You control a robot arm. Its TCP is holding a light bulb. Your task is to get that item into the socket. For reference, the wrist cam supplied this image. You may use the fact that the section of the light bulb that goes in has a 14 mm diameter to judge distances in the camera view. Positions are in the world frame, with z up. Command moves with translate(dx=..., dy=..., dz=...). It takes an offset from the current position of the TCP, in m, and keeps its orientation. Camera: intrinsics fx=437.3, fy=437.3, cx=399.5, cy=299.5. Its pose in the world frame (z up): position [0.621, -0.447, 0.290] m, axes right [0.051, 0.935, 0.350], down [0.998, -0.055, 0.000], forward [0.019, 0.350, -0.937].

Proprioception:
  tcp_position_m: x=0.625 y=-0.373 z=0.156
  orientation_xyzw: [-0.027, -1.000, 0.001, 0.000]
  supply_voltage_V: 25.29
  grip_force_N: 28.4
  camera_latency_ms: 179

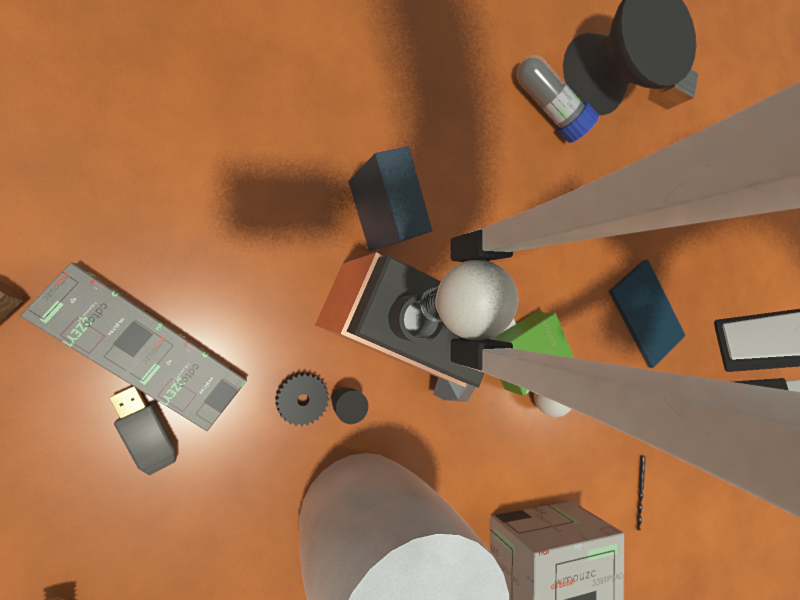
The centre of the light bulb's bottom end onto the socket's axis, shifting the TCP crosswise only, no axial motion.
translate(dx=0.006, dy=-0.004, dz=0.000)
